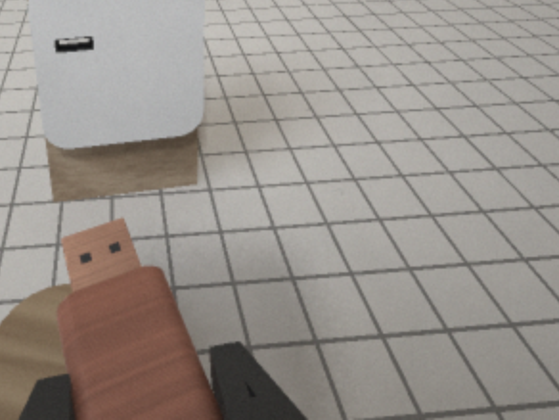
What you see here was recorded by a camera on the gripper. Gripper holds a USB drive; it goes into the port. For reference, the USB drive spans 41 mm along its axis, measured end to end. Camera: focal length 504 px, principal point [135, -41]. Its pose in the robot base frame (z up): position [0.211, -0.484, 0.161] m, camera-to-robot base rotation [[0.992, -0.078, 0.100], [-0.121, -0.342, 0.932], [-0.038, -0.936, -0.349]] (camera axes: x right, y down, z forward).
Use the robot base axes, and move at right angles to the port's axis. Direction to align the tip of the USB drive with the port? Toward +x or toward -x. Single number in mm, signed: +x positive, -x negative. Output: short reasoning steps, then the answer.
Move to the right ≈ -3.2 mm, along [1.00, 0.00, -0.05]
Move away from the viewer ≈ 1.7 mm, along [-0.05, 0.00, -1.00]
x: -3.2 × 1.0 + 1.7 × -0.05 = -3.3 mm
Final answer: -3.3
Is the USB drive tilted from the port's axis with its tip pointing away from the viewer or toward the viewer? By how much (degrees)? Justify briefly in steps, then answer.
If it were straight, the USB drive would be seen about 49° from end-on
It's seen about 51° from end-on
Its back end leans 51 - 49 = 2° away from the viewer, so its tip points toward the viewer
Final answer: 2 degrees toward
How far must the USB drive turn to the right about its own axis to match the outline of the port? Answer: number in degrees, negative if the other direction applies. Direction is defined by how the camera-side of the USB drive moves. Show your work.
Across its tip, its midline runs from [62, 245] to [124, 224]
Matched to the port, that would run from [62, 244] to [124, 225]
So it's rolled about 2° to the left
Final answer: 2
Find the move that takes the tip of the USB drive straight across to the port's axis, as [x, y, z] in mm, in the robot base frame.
[-3.3, 0.0, -1.6]
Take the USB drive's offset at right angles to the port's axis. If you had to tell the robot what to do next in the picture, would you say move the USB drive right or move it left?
I'd say move it left.
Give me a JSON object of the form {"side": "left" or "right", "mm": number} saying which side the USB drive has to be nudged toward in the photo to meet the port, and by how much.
{"side": "left", "mm": 3.2}
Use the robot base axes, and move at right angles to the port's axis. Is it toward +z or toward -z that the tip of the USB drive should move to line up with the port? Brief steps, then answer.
Move to the right ≈ -3.2 mm, along [1.00, 0.00, -0.05]
Move away from the viewer ≈ 1.7 mm, along [-0.05, 0.00, -1.00]
z: -3.2 × -0.05 + 1.7 × -1.0 = -1.5 mm
Final answer: -z
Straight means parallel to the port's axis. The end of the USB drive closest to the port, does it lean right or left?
It leans left.
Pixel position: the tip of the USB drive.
[93, 235]
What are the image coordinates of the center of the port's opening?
[74, 44]
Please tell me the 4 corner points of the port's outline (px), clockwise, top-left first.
[54, 39], [93, 36], [94, 49], [55, 53]
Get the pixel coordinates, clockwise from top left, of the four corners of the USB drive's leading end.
[60, 237], [123, 216], [125, 233], [63, 254]
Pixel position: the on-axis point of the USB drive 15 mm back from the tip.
[116, 312]
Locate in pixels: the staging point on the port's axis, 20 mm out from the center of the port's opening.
[74, 79]
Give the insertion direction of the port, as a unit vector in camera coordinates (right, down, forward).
[-0.12, -0.34, 0.93]
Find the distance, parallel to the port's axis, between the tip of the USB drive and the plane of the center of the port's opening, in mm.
74.7 mm
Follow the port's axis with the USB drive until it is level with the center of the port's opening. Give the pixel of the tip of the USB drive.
[83, 39]
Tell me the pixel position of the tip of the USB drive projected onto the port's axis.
[77, 243]
